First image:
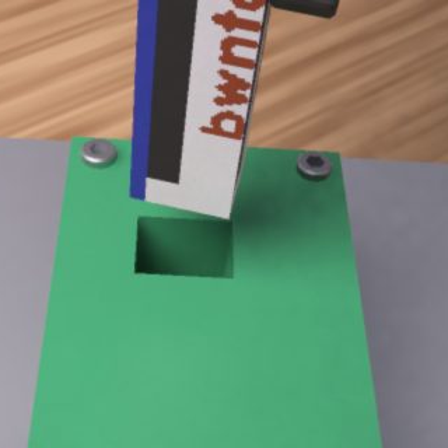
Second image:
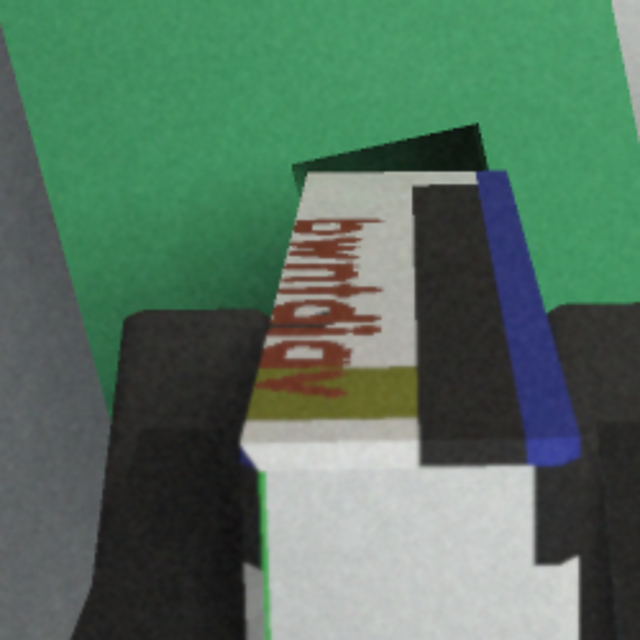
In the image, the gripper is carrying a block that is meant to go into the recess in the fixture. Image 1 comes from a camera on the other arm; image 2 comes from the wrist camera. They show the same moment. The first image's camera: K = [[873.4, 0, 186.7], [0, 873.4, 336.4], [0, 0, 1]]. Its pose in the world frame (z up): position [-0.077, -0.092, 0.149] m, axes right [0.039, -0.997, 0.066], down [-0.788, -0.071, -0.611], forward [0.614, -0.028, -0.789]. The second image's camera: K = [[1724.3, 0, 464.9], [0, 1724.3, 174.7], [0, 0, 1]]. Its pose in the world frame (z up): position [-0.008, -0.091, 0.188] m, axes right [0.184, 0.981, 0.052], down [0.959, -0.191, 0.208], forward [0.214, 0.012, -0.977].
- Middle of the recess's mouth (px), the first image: (184, 246)
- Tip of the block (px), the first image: (187, 186)
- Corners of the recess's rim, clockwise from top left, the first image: (137, 215), (232, 221), (234, 278), (133, 273)
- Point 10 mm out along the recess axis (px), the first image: (188, 203)
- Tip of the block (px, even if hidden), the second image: (408, 245)
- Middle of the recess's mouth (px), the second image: (401, 217)
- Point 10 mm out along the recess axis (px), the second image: (403, 245)
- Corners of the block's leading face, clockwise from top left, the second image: (320, 182), (494, 179), (494, 307), (323, 310)
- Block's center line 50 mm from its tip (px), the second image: (411, 498)
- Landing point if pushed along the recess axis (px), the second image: (404, 203)
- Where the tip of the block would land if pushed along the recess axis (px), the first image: (181, 251)

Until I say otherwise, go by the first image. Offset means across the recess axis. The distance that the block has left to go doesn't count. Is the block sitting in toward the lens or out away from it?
in

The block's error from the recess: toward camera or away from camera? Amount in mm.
Toward camera, 1 mm.

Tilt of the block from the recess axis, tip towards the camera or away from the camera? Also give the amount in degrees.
0°

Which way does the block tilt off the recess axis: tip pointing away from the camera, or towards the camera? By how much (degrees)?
0°

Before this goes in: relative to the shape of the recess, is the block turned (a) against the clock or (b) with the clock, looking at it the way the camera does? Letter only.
b

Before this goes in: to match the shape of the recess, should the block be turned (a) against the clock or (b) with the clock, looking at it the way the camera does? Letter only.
a

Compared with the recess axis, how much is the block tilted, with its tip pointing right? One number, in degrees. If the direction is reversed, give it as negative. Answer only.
-1
